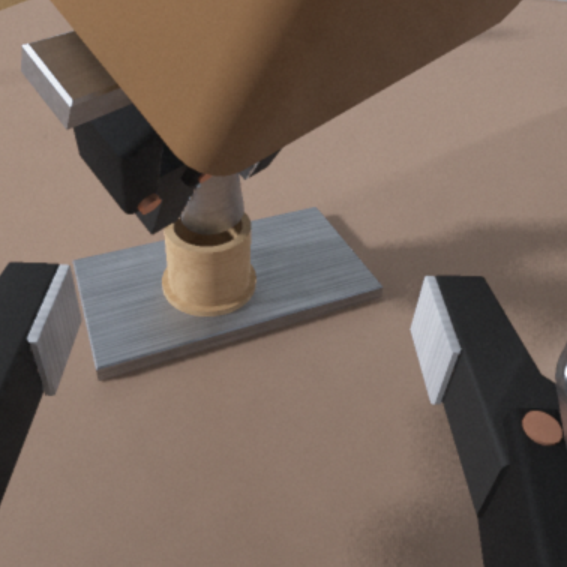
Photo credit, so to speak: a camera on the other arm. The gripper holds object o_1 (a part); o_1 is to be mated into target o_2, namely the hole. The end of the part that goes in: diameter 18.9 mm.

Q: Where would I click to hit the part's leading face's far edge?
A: (211,190)

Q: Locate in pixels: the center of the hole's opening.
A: (208,224)

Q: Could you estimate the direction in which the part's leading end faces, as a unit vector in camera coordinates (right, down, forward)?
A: [0.08, 0.73, 0.68]

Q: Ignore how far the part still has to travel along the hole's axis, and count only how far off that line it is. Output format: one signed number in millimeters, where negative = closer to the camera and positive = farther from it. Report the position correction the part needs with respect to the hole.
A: -3.3

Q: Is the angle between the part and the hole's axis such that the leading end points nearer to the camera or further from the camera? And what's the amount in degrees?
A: 7° further

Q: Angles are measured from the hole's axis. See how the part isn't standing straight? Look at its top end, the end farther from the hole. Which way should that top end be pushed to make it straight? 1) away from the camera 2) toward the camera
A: 1

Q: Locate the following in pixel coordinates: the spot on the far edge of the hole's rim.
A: (207,205)

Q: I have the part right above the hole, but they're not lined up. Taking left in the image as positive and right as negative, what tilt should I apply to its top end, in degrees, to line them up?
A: -8°

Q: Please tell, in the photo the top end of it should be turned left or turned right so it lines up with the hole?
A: right

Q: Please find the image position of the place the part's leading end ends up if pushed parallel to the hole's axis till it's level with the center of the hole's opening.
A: (212,218)

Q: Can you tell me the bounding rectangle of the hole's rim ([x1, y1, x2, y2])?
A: [173, 205, 242, 246]

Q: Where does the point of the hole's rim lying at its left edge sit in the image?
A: (173,225)

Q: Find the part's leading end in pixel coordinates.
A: (212,211)
